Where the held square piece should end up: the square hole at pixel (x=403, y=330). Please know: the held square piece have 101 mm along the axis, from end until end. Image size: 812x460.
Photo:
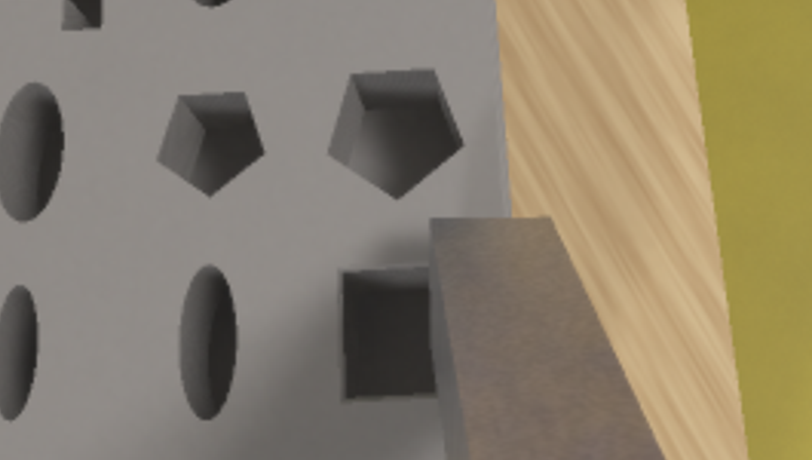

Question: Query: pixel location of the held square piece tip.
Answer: (490,278)

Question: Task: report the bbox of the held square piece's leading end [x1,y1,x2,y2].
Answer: [429, 216, 551, 339]

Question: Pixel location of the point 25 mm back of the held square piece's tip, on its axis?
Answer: (509,347)

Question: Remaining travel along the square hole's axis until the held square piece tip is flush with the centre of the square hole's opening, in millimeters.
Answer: Can't tell exactly from nearly end-on: probably 0 to 15 mm. A side view would settle it.

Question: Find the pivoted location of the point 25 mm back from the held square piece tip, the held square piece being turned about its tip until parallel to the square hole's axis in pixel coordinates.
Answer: (486,245)

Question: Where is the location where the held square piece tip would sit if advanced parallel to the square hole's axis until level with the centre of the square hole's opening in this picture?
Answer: (491,284)

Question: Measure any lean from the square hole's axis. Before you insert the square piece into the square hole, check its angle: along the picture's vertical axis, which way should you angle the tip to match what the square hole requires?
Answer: Down

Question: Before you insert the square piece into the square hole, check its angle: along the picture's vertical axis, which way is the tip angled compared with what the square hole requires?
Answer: Up

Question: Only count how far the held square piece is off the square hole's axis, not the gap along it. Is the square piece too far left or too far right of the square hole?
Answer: right

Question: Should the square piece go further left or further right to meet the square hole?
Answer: left

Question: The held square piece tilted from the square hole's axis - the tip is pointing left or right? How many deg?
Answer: 5° left

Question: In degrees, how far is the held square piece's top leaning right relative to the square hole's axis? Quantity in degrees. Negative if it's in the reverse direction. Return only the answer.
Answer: 5

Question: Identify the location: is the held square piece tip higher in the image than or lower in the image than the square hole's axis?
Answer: higher

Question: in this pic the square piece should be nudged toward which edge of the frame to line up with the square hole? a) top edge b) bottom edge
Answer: b

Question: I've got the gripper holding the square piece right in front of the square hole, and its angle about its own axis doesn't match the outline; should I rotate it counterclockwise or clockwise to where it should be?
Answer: Rotate it 3° counterclockwise.

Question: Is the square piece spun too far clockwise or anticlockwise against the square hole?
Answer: clockwise
